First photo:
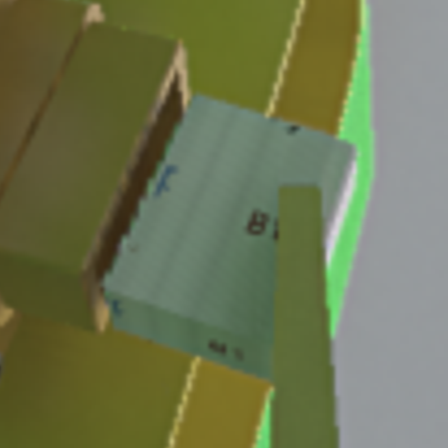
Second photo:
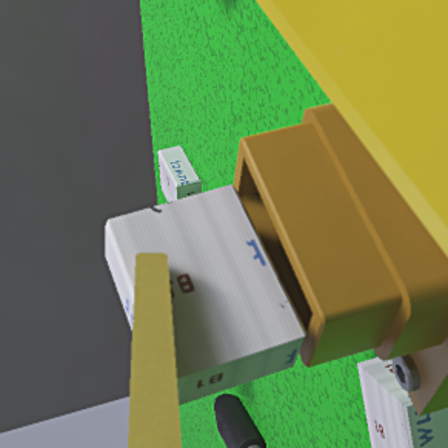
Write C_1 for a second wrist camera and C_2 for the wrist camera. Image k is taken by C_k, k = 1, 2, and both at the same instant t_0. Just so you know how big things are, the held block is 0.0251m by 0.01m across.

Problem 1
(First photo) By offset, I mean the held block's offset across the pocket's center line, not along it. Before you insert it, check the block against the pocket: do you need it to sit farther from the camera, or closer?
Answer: Farther
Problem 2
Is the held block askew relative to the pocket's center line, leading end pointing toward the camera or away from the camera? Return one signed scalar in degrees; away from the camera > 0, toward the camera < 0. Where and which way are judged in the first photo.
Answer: 0
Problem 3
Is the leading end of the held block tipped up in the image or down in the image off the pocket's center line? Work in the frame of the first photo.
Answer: Up
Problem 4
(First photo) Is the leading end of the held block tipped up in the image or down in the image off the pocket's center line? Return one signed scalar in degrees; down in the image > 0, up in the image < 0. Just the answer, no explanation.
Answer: -3
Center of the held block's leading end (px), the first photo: (150, 205)
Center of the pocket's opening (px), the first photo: (143, 183)
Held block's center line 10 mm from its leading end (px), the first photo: (233, 232)
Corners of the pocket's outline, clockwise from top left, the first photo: (178, 64), (184, 116), (106, 309), (93, 265)
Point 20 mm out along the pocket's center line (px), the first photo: (311, 227)
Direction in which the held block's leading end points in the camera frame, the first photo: [-0.95, -0.26, 0.20]
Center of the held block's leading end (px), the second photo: (265, 271)
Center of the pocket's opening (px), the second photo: (271, 249)
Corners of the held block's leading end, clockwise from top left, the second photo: (236, 189), (306, 332), (296, 359), (230, 220)
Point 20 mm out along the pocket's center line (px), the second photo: (141, 284)
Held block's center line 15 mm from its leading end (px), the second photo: (168, 301)
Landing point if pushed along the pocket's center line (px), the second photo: (277, 268)
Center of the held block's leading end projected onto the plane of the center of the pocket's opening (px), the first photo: (134, 201)
